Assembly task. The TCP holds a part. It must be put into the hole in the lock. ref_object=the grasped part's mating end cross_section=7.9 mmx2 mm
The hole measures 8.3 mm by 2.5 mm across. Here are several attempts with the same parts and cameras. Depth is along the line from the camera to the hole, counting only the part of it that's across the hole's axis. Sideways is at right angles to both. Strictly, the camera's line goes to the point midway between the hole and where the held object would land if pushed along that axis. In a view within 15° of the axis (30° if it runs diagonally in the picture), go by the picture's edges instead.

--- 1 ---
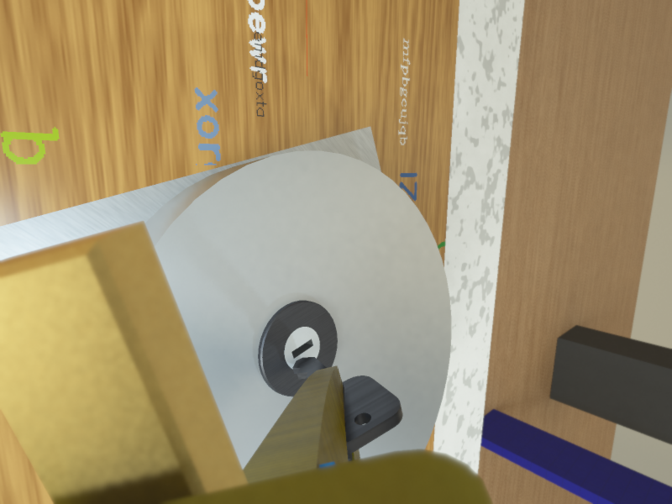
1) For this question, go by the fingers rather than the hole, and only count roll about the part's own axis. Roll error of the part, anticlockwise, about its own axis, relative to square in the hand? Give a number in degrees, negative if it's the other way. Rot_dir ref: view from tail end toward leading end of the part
-1

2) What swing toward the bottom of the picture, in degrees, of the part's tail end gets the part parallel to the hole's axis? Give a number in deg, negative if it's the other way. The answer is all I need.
-12
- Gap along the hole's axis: 0.5 mm

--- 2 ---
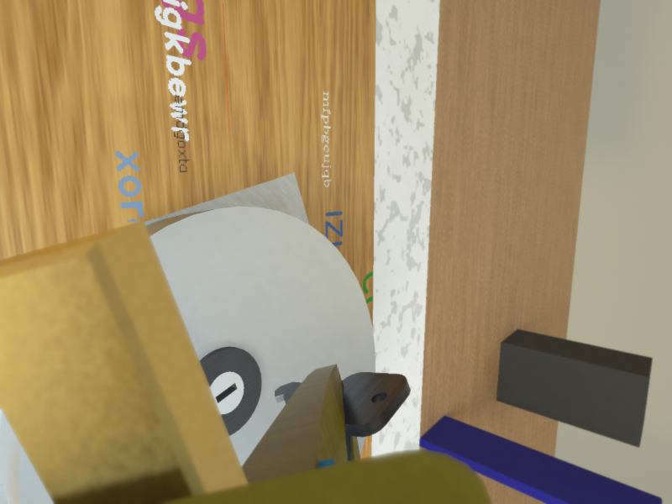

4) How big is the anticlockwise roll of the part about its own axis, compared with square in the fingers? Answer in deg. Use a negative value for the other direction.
-1

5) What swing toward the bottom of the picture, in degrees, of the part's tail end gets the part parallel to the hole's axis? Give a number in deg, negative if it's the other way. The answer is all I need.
7
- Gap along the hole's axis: 24.5 mm

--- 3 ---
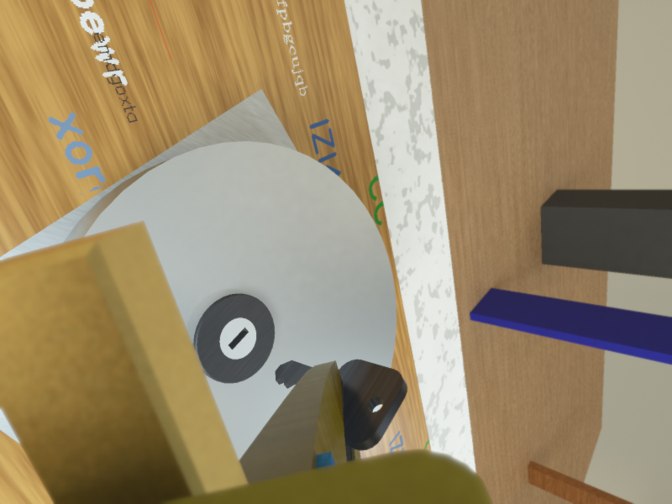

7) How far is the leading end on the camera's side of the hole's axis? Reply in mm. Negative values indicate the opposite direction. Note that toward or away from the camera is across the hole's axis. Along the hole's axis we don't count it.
-4.1

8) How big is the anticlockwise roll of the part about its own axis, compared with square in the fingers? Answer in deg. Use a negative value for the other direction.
19

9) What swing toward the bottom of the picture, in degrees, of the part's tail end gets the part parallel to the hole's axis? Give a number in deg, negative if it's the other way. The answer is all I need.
-1
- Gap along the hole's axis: 21.6 mm

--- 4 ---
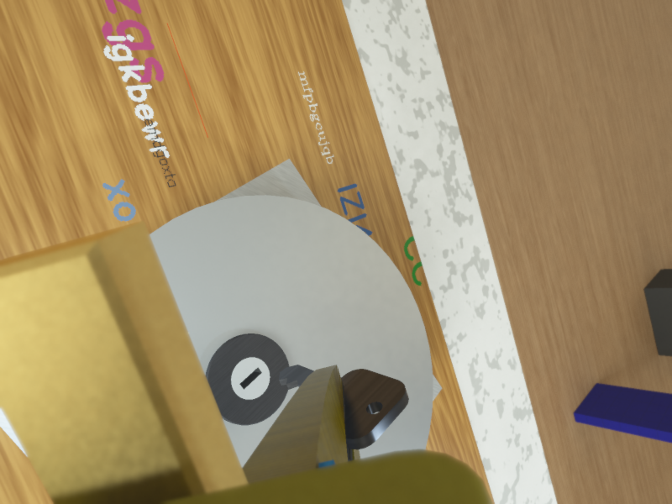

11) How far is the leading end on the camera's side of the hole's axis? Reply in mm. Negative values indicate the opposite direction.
-2.5

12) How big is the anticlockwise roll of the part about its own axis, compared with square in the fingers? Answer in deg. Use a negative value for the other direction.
5

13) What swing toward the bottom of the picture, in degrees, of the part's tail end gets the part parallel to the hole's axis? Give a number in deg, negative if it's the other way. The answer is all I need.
-11
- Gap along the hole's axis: 20.5 mm

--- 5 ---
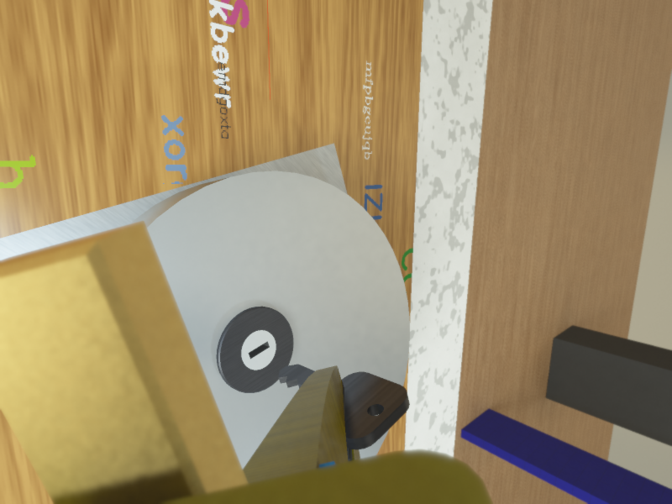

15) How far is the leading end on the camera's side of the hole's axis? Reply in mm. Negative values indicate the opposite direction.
2.8

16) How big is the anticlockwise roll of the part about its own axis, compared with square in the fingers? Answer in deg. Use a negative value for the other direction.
0

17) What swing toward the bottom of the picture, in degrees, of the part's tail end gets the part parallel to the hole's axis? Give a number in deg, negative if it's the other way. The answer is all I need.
-1
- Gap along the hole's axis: 21.2 mm

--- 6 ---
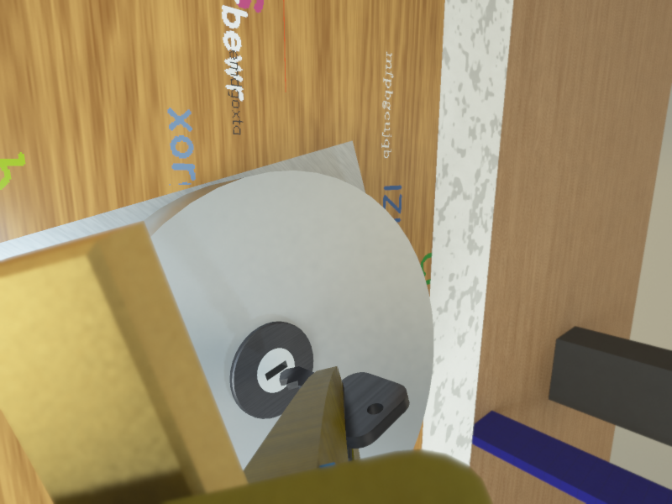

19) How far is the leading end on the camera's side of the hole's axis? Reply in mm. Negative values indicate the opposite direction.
0.0

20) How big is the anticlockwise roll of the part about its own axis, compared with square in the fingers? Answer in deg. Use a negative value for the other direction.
0

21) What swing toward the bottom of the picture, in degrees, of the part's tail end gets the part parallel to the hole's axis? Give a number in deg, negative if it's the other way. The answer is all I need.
0
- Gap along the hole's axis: 4.4 mm

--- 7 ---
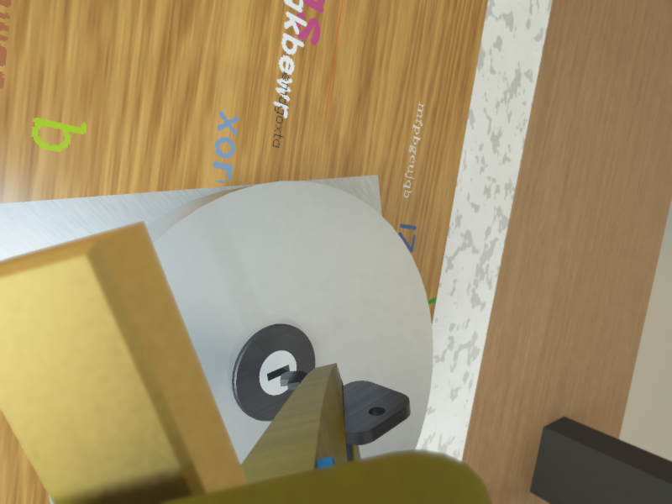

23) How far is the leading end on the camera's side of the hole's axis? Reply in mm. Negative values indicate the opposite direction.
0.2

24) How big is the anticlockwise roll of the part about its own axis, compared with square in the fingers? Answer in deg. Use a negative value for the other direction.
-11

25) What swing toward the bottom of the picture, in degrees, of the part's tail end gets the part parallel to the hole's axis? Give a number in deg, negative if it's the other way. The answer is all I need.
0
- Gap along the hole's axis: 3.9 mm

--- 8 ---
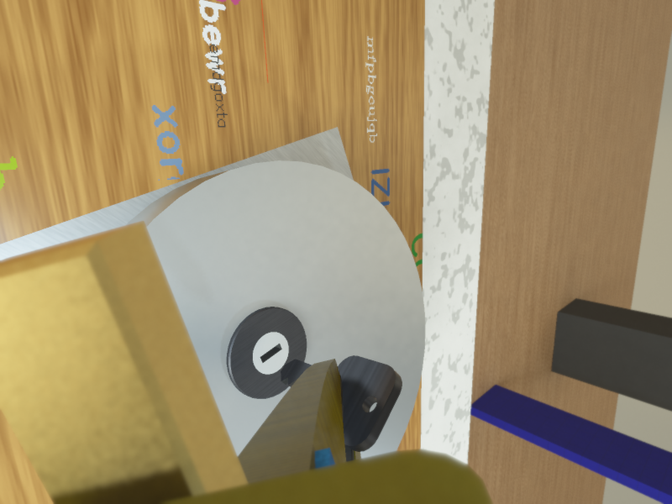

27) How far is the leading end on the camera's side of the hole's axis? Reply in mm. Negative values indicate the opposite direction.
0.7

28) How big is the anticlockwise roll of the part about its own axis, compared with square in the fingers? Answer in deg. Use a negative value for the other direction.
28

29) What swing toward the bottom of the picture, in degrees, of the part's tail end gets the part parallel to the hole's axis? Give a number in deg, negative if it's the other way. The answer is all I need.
0
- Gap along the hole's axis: 11.2 mm
